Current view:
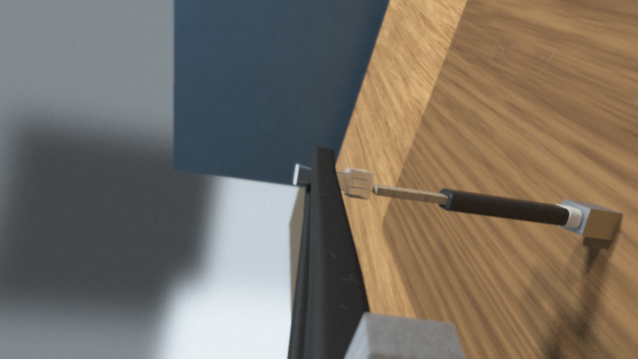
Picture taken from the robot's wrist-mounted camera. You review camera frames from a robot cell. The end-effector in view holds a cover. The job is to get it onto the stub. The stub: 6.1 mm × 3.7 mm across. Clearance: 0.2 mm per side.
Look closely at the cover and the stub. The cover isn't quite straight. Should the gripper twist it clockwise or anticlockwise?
clockwise
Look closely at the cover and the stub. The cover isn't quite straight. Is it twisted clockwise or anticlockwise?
anticlockwise
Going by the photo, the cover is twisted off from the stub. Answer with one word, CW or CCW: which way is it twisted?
CCW
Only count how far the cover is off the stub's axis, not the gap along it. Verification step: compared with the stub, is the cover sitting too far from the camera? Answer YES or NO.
YES
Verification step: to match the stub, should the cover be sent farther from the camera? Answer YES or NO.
NO
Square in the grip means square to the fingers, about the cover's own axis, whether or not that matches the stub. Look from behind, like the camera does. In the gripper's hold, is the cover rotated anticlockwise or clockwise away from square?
It's rotated anticlockwise by 30.8 degrees.
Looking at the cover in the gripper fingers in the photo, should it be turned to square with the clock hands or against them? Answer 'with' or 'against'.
with
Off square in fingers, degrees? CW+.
-30.8°
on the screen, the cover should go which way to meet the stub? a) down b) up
a
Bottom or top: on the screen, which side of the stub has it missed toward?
top
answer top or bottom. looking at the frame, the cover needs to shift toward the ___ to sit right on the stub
bottom
